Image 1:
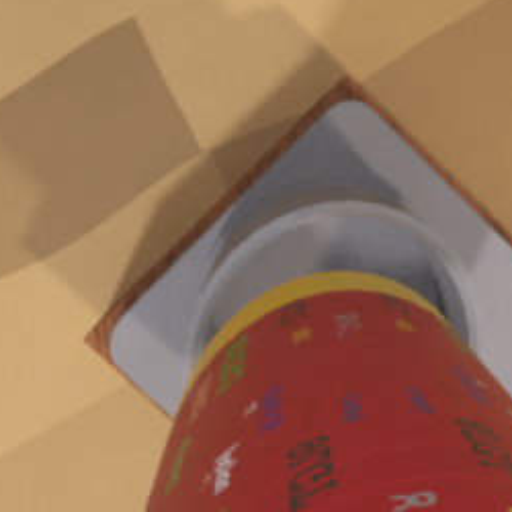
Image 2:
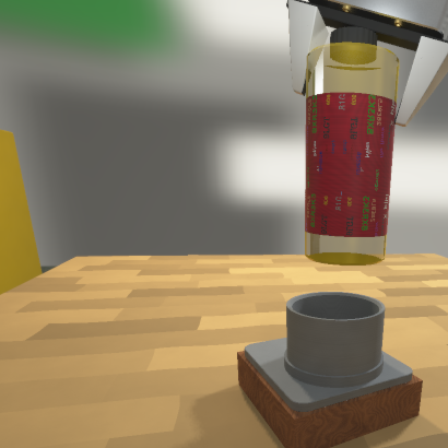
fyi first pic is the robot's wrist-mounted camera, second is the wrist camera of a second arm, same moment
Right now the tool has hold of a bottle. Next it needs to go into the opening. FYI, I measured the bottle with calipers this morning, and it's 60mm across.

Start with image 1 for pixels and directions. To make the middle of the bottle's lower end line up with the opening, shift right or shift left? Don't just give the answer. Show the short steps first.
Leading end at [331, 422], opening at [341, 355]
Gap along the axis ≈ 36.1 mm
Pushed straight in, it lands at [320, 364]
Its miss has a component of 22.5 px left
Scale that way ≈ 4.16 px/mm
Offset = 22.5 / 4.16 = 5.4 mm
Final answer: right
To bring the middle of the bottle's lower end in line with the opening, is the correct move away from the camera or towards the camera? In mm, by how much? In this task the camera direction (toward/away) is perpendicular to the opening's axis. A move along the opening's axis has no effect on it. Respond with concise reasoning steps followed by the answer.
Image 1: leading end at [331, 422], opening at [341, 355]
Image 2: leading end at [344, 258], opening at [335, 304]
Let g be the gap along the axis, d the offset away from image 1's camera, and s the offset to the right in image 1
s ≈ -5.4 mm
In image 1 it looks 11.1 mm out along the axis: 0.3 g + 0.95 d + 0.04 s = 11.1
In image 2 it looks 34.6 mm out along the axis: 0.96 g + 0.29 d = 34.6
Solving: g = 35.9 mm, d = 0.6 mm
Final answer: towards, 0.6 mm
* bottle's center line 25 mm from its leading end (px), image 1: [343, 480]
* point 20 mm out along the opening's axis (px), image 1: [349, 383]
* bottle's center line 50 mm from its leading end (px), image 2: [347, 188]
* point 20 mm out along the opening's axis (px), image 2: [336, 279]
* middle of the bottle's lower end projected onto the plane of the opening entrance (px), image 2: [342, 304]
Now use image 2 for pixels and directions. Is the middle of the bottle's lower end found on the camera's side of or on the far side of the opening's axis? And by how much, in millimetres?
far side, 0.5 mm
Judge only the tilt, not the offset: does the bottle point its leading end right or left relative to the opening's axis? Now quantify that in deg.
0°
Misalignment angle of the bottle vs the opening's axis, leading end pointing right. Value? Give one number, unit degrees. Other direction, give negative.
0
